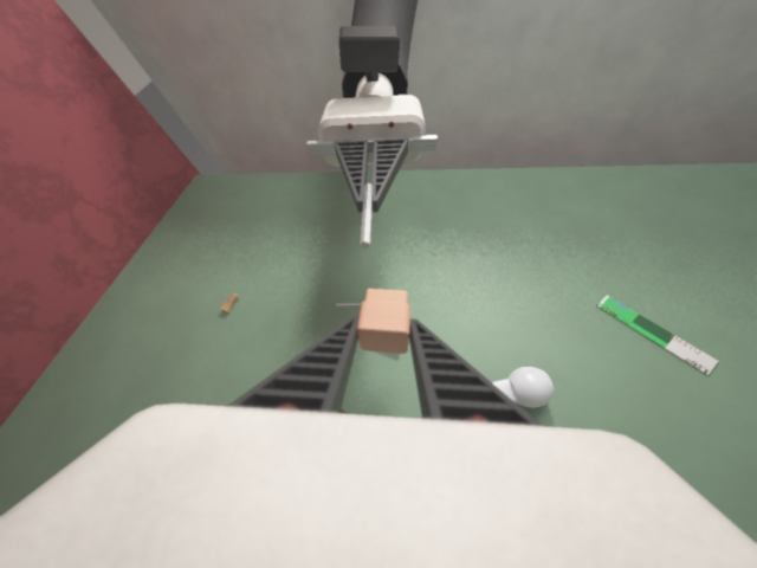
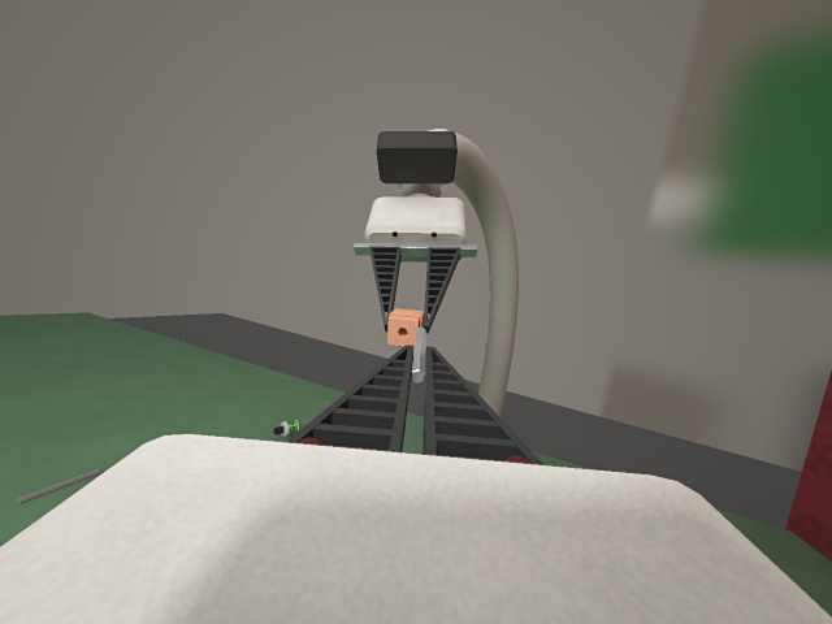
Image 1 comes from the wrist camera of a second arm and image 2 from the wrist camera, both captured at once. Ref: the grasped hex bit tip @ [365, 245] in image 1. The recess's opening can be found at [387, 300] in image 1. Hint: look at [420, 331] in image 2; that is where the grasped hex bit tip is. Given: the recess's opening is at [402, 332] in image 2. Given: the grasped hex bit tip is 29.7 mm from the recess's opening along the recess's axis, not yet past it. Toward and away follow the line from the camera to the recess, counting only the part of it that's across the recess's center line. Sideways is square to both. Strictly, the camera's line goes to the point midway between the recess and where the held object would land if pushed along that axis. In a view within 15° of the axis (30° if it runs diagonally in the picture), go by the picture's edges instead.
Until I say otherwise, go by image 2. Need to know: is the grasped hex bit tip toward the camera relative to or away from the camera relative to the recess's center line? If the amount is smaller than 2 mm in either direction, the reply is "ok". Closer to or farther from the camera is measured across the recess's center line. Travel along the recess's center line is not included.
Toward

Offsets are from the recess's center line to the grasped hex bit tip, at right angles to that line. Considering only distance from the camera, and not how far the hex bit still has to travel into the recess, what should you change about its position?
Move it farther from the camera

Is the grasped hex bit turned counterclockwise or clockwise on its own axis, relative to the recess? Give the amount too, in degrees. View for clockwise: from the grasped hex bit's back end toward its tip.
Hard to tell from this view: somewhere between 1 degree clockwise and 34 degrees counterclockwise. I'd look again from closer, or from another side.

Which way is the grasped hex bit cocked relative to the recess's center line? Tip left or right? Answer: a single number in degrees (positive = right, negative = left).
-5
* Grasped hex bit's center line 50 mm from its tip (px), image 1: [368, 195]
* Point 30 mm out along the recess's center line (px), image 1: [391, 258]
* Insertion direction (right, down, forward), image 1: [-0.11, 0.77, -0.63]
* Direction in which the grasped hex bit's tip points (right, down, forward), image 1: [-0.03, 0.76, -0.65]
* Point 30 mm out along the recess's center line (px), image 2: [394, 346]
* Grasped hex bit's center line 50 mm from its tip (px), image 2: [418, 365]
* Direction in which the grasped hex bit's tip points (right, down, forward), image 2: [0.05, -0.19, 0.98]
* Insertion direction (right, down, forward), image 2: [0.14, -0.17, 0.98]
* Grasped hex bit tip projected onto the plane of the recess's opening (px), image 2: [425, 319]
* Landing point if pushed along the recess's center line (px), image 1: [357, 287]
